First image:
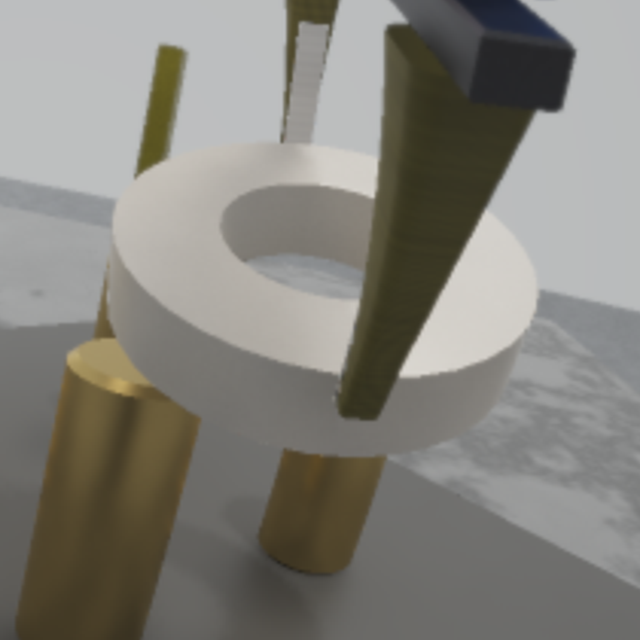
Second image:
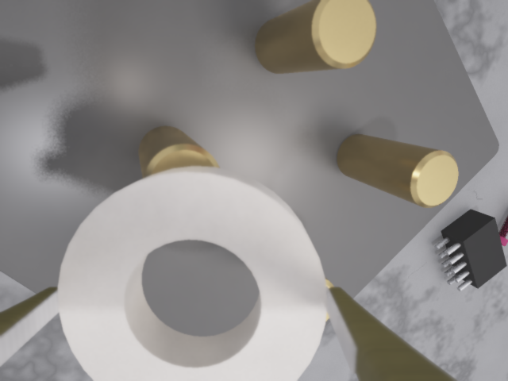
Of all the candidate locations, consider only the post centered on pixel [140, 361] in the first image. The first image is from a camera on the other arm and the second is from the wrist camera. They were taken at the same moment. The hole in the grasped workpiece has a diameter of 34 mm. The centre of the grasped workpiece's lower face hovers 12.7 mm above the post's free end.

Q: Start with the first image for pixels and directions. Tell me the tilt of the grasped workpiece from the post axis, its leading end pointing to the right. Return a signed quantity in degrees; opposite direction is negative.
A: 3
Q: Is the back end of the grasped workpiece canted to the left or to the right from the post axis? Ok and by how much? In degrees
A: left, 3°
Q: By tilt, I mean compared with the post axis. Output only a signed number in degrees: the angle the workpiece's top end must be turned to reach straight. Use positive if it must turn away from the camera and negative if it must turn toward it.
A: 20
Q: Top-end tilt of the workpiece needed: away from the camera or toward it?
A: The top end needs tilting 20° away from the camera.
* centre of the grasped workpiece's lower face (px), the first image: (313, 311)
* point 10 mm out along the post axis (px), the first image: (152, 302)
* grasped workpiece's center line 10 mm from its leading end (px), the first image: (325, 258)
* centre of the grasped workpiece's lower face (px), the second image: (201, 282)
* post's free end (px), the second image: (185, 183)
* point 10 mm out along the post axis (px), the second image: (190, 192)
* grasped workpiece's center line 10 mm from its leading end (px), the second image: (195, 298)
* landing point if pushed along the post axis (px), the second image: (193, 262)
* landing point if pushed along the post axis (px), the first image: (294, 385)
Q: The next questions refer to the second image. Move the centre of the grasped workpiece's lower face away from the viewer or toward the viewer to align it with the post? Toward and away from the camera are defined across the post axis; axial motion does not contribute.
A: toward
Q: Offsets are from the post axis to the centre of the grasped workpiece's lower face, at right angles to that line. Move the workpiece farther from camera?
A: No
